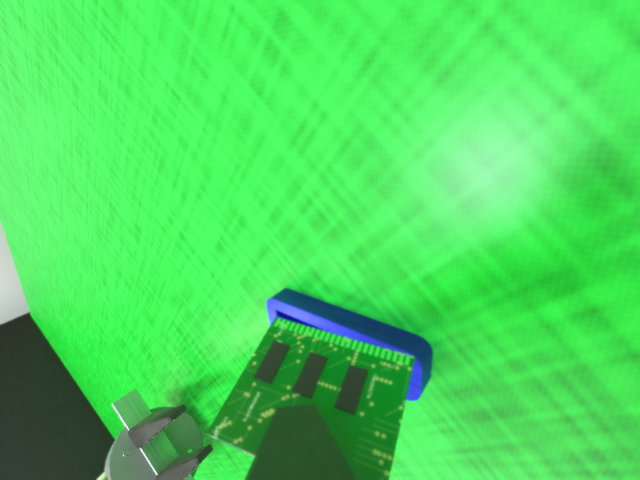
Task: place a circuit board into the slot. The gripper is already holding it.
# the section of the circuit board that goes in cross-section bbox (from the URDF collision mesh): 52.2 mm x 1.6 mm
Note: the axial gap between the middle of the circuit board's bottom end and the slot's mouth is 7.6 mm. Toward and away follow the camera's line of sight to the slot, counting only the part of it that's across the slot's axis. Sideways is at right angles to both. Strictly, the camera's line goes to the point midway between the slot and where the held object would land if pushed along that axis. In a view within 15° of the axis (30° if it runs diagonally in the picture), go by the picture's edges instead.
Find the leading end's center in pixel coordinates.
[340, 336]
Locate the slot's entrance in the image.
[324, 333]
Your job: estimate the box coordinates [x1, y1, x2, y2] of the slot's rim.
[276, 310, 383, 362]
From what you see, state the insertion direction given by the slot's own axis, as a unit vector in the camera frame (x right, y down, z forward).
[0.60, -0.39, 0.70]
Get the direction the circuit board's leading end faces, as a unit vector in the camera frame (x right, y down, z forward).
[0.37, -0.65, 0.67]
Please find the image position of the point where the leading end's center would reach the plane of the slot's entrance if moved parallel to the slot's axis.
[351, 324]
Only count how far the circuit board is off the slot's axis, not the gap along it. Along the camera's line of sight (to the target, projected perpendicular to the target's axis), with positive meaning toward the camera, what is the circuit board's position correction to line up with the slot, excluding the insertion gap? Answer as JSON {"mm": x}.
{"mm": -17}
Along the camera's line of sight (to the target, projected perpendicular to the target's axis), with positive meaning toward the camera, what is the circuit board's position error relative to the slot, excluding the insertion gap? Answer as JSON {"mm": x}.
{"mm": 17}
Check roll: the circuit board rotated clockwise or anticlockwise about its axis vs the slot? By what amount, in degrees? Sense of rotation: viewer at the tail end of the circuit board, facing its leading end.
clockwise, 7.6 degrees
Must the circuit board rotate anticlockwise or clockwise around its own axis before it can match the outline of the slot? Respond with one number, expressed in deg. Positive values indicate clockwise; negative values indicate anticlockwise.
-7.6
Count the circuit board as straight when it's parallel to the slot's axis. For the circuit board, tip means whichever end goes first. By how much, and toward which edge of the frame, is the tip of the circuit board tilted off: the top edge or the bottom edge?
19.0° toward the top edge
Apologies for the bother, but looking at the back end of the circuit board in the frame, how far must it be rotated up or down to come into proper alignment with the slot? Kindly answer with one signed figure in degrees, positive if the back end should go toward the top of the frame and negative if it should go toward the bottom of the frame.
+19.0°
